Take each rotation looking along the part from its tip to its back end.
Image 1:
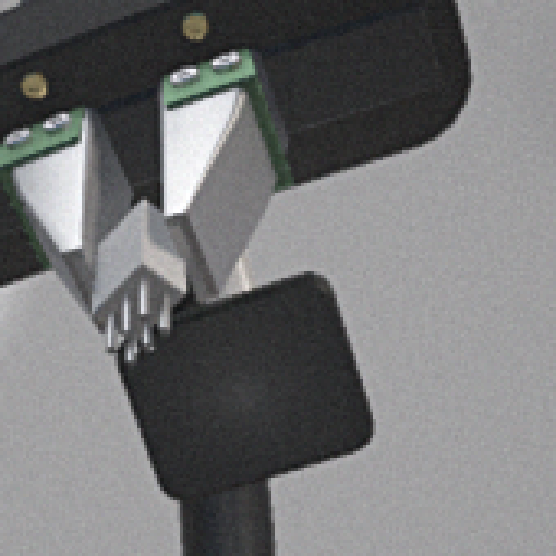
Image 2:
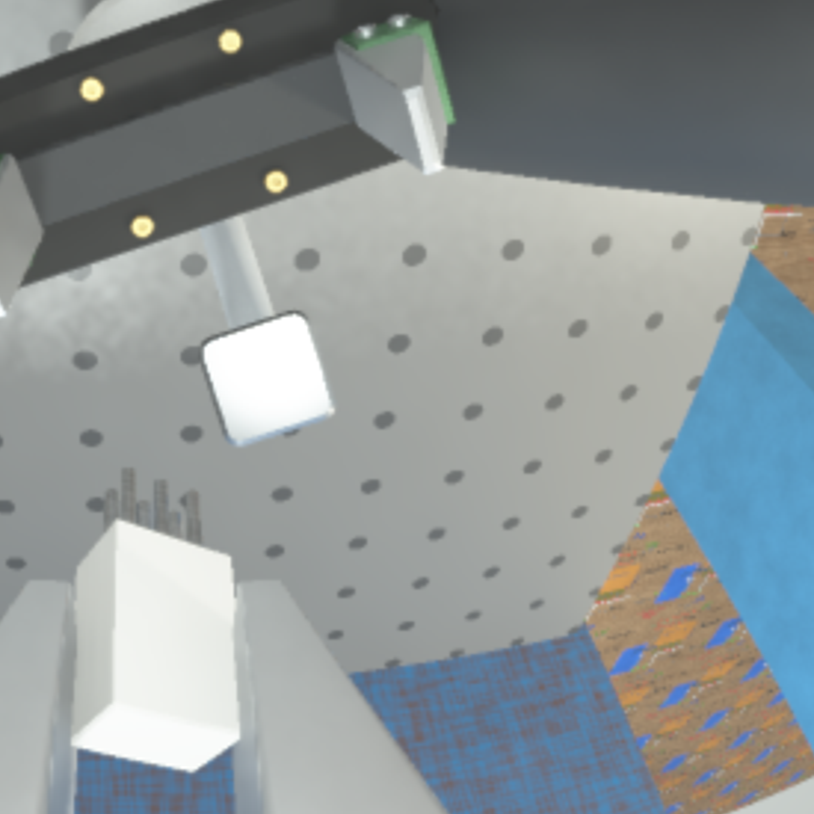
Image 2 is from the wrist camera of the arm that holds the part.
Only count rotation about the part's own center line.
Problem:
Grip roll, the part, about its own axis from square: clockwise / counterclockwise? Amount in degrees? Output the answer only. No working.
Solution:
counterclockwise, 29°
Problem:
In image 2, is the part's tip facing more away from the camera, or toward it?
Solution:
away
